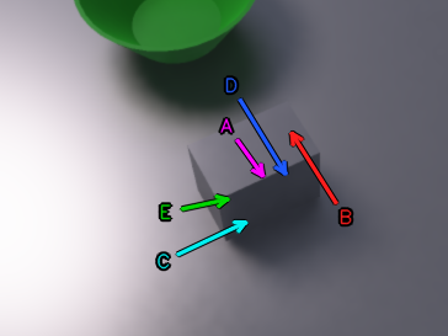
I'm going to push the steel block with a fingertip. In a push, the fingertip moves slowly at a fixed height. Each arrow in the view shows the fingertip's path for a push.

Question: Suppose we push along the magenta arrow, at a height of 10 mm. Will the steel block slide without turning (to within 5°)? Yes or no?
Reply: No
